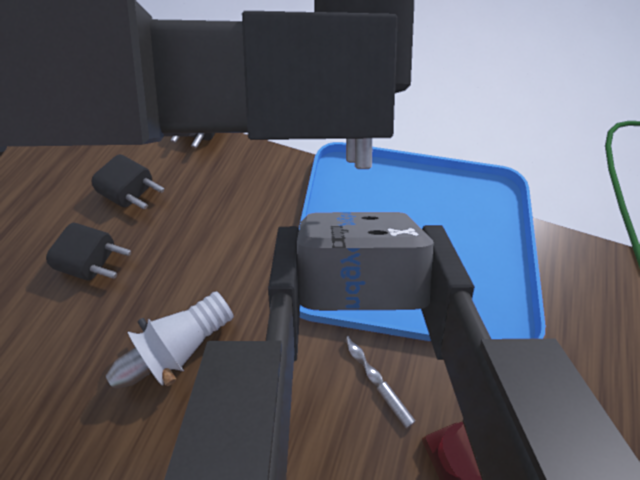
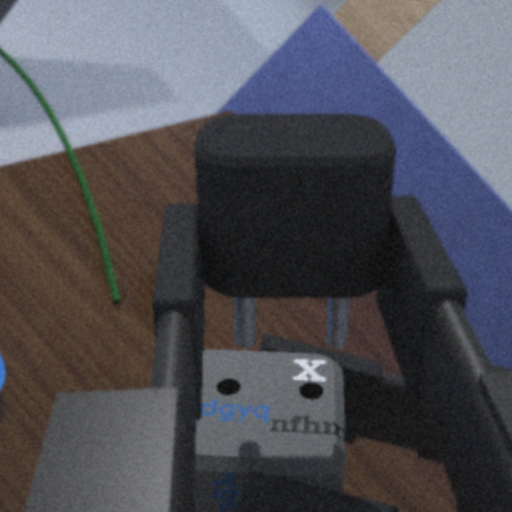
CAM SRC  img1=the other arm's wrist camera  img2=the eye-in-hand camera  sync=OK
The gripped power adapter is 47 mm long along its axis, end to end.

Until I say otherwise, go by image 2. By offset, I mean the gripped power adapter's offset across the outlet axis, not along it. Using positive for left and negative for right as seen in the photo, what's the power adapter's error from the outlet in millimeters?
-4.6 mm

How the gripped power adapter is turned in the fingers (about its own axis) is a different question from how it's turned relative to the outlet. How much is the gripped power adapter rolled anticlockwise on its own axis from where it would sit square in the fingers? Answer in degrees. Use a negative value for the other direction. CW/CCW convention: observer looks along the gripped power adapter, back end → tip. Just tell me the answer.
-4

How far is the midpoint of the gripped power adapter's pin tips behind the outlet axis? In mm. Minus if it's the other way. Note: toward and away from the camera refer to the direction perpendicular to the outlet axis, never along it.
-5.6

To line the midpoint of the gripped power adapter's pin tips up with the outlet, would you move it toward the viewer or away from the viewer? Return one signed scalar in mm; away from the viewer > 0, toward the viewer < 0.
5.6

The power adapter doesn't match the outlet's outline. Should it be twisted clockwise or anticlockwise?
clockwise

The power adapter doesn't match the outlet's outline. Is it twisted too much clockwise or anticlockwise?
anticlockwise

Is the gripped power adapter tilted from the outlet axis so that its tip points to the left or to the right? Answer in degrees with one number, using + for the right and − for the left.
0
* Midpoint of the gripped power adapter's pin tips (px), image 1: (357, 165)
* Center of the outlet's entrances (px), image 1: (373, 224)
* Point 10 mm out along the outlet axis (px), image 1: (374, 191)
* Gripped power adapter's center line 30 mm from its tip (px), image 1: (359, 47)
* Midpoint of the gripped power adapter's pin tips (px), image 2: (291, 343)
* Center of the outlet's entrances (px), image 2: (269, 388)
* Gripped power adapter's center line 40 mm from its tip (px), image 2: (293, 170)
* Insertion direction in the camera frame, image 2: [0.01, 0.88, 0.47]
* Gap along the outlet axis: 17.9 mm
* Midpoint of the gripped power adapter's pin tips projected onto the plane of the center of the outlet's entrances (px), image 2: (290, 406)
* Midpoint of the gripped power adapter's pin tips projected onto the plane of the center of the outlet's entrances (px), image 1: (356, 228)

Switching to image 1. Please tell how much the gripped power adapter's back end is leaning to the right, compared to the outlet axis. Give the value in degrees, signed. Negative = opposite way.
0
